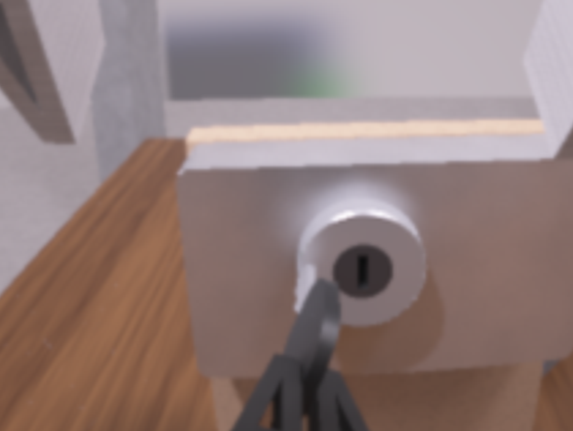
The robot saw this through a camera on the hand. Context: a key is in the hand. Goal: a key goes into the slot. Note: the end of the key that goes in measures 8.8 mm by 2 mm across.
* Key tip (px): (303, 274)
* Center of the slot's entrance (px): (362, 271)
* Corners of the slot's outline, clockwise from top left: (357, 254), (368, 254), (368, 288), (357, 289)
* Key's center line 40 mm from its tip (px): (305, 372)
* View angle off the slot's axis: 28 degrees
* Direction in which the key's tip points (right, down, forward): [-0.05, -0.31, 0.95]
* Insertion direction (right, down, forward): [-0.05, -0.31, 0.95]
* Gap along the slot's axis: 0.2 mm
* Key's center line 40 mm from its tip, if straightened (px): (305, 372)
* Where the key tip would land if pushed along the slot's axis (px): (303, 274)

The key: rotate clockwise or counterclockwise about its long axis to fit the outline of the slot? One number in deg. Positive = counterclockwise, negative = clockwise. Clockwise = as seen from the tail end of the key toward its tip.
23

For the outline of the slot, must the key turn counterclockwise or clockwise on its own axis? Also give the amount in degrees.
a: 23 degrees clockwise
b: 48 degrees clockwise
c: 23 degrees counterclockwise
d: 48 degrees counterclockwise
c

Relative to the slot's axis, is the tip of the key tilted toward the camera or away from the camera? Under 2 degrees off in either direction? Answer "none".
none

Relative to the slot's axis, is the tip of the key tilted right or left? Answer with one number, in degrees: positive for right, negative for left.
0
